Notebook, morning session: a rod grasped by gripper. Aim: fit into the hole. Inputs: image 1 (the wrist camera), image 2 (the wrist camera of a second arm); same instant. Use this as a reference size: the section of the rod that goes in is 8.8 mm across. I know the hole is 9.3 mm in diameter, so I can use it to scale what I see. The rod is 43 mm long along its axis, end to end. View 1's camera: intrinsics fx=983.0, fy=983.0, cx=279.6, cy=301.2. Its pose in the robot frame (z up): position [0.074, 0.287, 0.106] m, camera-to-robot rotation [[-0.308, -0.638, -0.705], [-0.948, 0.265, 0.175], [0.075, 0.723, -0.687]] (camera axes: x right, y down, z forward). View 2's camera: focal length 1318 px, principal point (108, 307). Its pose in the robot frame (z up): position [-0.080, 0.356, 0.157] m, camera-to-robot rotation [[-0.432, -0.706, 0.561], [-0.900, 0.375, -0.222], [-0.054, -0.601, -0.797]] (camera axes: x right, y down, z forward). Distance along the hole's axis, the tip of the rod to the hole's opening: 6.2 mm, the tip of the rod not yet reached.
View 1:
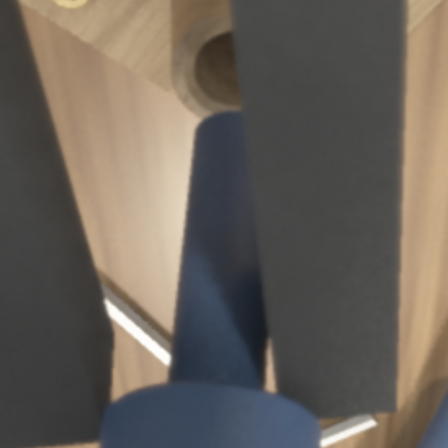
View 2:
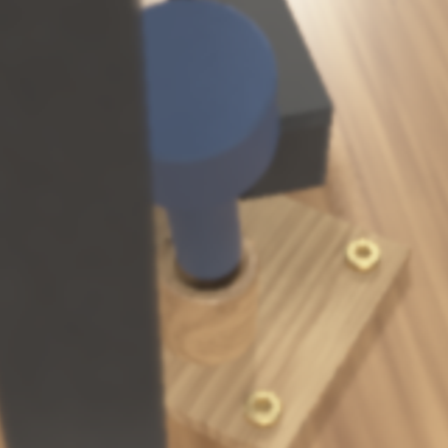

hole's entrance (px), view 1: (238, 74)
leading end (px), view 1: (237, 135)
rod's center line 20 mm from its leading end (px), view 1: (223, 307)
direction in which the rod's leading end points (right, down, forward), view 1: [0.05, -0.88, 0.48]
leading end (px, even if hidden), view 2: (208, 249)
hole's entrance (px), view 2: (207, 260)
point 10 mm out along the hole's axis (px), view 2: (208, 211)
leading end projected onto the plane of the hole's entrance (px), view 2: (208, 278)
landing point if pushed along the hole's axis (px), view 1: (234, 99)
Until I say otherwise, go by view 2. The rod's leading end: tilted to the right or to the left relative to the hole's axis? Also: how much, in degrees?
4 degrees right
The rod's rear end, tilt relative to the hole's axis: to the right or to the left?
left
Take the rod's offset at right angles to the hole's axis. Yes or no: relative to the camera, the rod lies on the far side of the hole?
No
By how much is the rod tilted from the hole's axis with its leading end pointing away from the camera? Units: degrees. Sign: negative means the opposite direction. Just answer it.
16
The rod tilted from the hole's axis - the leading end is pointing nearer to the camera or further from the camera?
further
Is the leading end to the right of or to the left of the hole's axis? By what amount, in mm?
0 mm
